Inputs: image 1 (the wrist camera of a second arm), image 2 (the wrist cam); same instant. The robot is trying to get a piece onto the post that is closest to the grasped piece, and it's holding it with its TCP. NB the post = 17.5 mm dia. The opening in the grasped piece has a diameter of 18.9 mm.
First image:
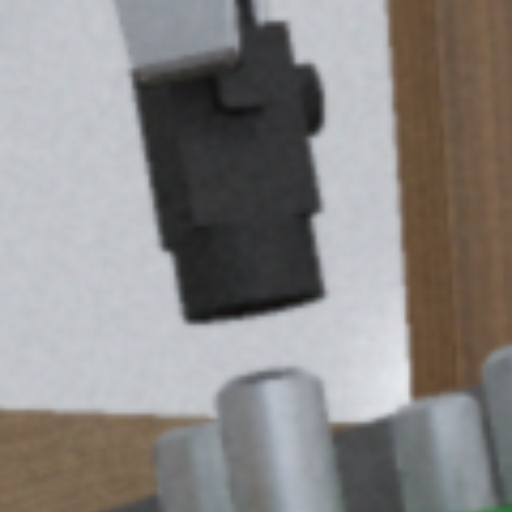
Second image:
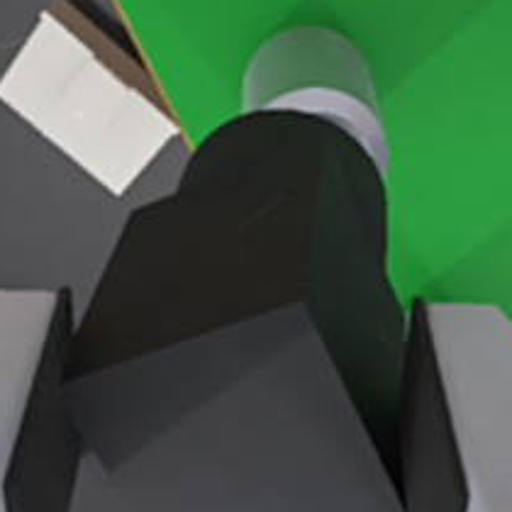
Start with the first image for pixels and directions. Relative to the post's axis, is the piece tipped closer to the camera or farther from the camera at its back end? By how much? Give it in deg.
6° closer

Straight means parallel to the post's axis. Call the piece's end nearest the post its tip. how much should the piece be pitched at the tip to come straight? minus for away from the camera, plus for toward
+6°

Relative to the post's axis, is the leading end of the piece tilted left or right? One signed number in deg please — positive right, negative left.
+1

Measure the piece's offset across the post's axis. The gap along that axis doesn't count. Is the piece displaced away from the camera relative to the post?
No
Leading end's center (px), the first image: x=255, y=309
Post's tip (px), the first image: x=266, y=377
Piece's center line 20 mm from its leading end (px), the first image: x=232, y=187
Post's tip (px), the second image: x=314, y=167
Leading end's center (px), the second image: x=282, y=210
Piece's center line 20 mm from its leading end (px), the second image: x=264, y=300
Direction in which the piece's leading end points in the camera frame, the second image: [0.09, -0.60, 0.80]
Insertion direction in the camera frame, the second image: [-0.01, -0.60, 0.80]
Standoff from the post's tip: 10 mm
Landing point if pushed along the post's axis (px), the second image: x=280, y=171
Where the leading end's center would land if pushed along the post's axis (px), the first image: x=265, y=373
